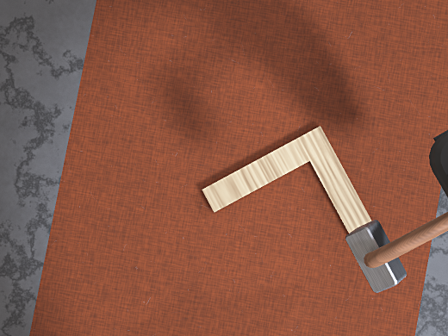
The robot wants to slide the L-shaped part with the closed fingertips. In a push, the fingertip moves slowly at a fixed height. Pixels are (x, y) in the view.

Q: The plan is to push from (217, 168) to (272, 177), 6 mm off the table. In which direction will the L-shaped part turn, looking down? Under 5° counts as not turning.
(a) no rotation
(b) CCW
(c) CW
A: b
